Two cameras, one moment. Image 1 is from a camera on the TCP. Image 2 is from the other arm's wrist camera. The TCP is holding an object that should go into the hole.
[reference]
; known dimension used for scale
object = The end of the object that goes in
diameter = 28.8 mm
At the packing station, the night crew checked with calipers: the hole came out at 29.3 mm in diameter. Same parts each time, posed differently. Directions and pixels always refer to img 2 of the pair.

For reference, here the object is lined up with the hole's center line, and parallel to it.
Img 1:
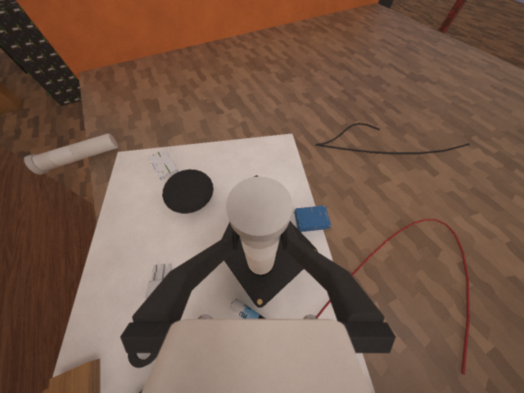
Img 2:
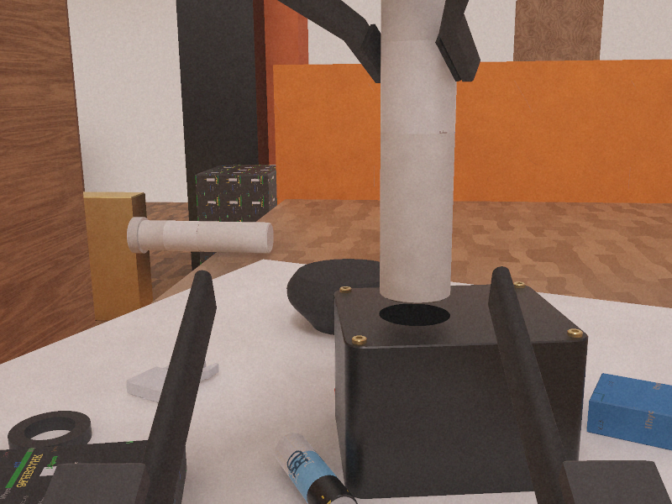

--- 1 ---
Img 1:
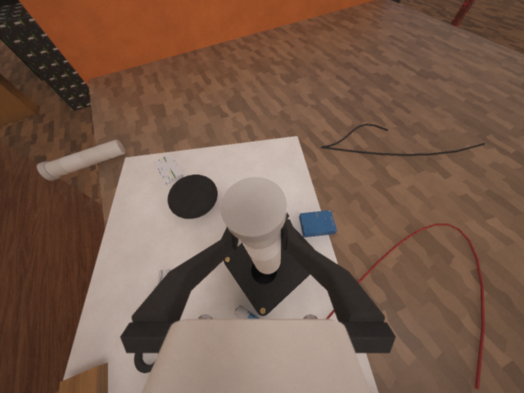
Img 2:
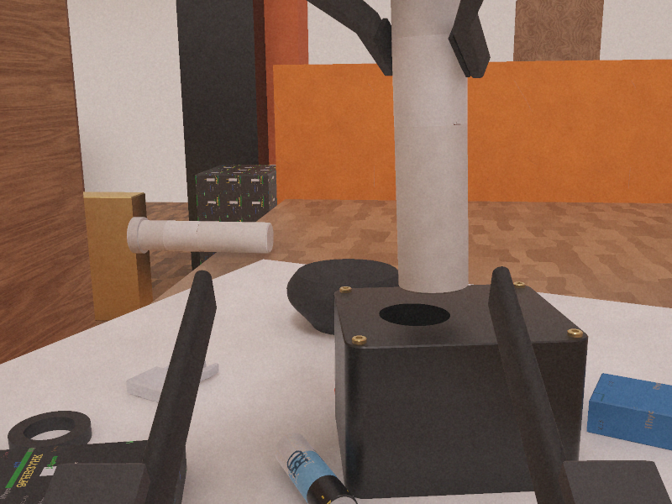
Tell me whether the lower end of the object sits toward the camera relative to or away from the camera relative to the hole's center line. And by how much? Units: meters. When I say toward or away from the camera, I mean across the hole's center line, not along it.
Away, 0.0057 m
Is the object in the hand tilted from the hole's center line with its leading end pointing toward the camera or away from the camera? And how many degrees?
Toward, 1 degree
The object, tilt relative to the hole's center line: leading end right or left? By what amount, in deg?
Right, 2 degrees
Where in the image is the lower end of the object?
(433, 285)

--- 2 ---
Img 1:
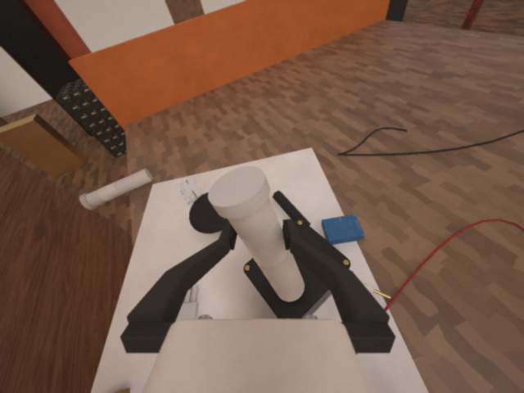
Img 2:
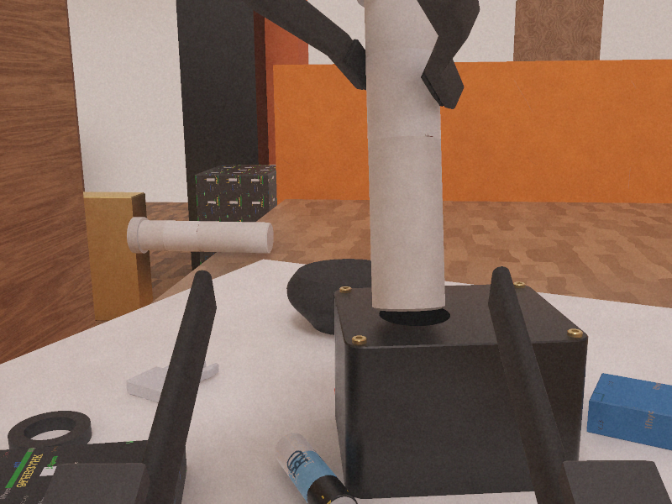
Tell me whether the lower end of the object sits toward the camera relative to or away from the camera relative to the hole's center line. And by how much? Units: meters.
Toward, 0.0109 m
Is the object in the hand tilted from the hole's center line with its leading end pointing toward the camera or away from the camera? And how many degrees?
Toward, 13 degrees
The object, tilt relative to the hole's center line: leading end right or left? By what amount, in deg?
Right, 2 degrees
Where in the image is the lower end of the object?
(408, 308)

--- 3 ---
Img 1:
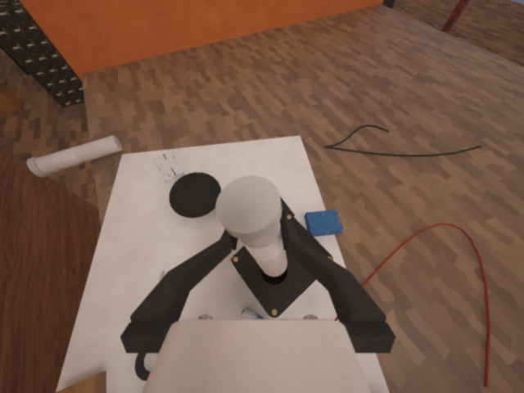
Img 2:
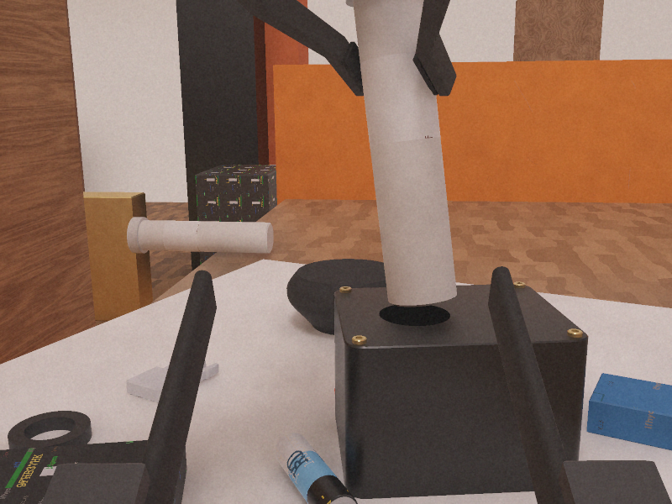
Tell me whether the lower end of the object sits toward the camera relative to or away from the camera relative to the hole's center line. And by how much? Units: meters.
Away, 0.0061 m
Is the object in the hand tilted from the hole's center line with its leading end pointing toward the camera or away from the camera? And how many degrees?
Toward, 5 degrees
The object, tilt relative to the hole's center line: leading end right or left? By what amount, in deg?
Right, 7 degrees
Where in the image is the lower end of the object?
(422, 299)

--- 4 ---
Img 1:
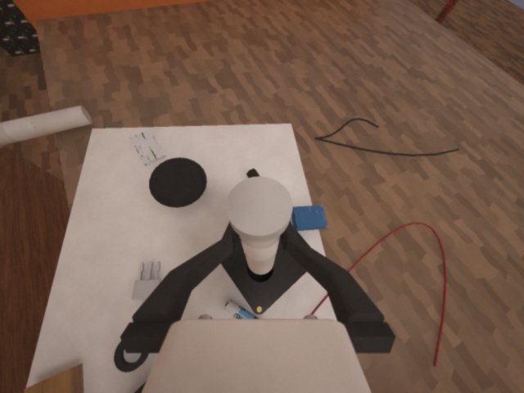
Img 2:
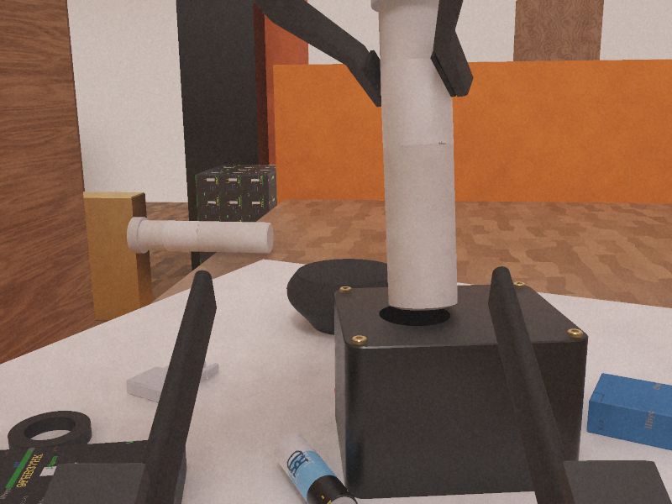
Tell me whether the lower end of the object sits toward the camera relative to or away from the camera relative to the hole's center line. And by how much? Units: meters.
Away, 0.0061 m
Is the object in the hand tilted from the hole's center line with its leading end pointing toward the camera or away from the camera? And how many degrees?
Toward, 8 degrees
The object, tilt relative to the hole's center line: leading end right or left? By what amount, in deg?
Right, 3 degrees
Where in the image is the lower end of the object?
(422, 305)
